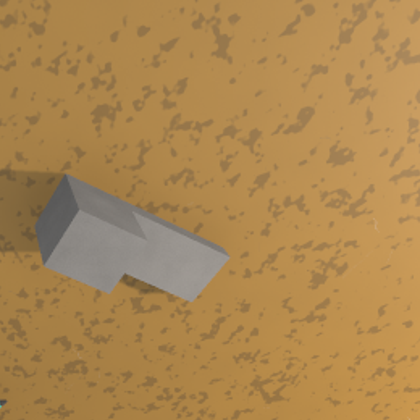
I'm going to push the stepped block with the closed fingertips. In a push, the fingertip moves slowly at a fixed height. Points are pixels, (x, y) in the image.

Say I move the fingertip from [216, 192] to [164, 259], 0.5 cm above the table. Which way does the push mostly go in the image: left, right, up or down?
down

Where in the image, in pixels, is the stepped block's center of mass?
[110, 239]

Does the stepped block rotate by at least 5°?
Yes.
